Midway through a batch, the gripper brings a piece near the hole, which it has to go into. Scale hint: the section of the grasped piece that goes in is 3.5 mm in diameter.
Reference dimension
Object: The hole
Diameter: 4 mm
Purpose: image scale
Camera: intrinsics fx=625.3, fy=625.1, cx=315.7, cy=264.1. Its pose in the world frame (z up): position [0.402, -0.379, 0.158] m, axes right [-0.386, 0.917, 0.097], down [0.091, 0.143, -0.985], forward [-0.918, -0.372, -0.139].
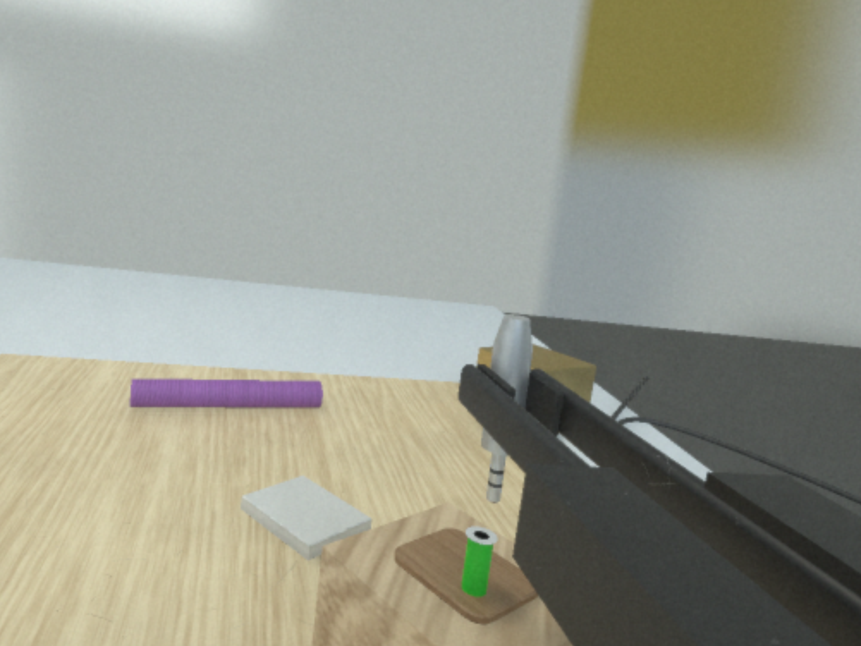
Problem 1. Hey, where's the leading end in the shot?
(492, 500)
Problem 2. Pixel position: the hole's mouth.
(481, 535)
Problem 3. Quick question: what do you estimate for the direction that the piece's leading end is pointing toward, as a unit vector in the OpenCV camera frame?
[-0.08, 0.99, 0.14]
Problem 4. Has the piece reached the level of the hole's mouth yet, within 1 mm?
No
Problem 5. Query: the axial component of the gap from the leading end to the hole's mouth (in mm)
11.3
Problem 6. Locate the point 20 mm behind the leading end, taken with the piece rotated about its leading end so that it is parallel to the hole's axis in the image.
(504, 424)
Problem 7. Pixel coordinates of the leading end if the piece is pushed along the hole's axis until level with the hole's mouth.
(486, 542)
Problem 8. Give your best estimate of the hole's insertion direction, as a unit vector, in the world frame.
[0.00, 0.00, -1.00]
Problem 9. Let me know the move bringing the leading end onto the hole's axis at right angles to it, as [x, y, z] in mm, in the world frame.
[-2.5, -1.7, 0.0]
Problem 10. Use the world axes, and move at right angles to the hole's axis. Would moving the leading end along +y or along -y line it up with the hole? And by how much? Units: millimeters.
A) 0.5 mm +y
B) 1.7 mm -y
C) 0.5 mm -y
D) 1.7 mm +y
B
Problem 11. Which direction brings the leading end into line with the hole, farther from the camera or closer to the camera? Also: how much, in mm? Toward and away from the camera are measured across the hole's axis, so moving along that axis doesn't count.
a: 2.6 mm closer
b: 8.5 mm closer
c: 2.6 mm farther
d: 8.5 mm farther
c
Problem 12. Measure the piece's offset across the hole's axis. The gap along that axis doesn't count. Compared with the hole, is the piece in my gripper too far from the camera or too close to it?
It's too close to the camera.
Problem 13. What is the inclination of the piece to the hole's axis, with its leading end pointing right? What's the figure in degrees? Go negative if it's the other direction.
0.8
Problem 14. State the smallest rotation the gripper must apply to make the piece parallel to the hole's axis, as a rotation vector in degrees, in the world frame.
[-1, 0, 0]
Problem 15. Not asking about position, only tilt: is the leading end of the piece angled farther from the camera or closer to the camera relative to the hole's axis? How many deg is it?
0.4 deg farther
